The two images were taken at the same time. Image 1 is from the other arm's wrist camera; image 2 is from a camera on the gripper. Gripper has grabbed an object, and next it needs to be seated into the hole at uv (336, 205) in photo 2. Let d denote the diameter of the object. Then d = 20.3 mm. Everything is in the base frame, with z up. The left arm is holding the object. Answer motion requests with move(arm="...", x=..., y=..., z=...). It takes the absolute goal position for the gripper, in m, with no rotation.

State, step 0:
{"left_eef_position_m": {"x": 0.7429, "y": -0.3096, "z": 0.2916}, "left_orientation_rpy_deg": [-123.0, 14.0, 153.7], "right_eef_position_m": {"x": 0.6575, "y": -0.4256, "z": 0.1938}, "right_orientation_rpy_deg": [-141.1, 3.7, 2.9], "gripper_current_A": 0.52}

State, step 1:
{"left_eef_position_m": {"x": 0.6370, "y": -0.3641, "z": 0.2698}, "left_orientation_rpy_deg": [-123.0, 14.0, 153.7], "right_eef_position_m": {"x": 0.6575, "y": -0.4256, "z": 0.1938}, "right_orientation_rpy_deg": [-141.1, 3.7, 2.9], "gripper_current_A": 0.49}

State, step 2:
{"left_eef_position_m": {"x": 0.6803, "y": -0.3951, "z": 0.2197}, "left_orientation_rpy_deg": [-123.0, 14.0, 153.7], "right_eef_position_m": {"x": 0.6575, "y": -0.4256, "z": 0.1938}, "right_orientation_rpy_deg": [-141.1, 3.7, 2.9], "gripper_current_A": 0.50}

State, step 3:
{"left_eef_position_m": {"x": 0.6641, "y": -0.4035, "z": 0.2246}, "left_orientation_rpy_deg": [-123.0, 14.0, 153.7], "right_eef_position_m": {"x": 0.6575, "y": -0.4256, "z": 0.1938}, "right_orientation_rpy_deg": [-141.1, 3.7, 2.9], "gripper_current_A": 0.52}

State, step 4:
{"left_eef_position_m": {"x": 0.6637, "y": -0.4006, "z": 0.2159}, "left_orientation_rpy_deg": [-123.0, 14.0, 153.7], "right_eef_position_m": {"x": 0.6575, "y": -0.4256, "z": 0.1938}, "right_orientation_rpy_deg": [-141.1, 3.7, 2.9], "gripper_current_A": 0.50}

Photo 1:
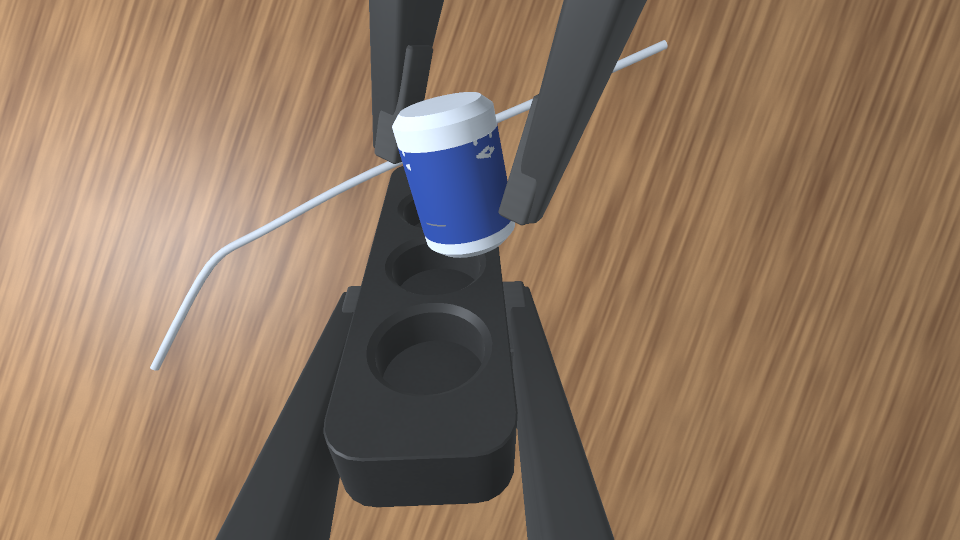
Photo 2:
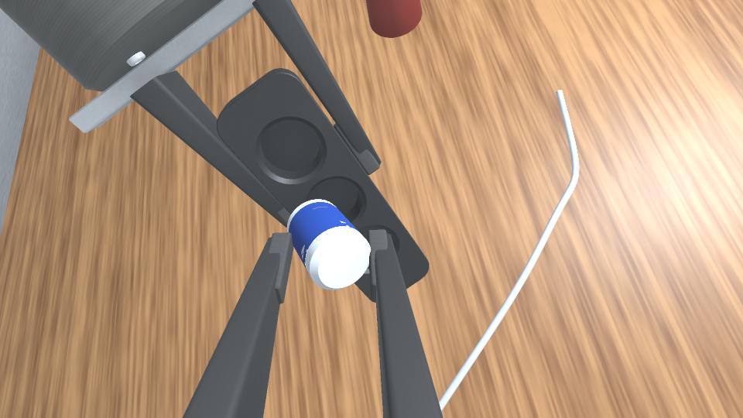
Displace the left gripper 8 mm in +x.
move(arm="left", x=0.6717, y=-0.4006, z=0.2159)
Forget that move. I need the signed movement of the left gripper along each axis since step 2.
{"x": -0.0166, "y": -0.0055, "z": -0.0038}
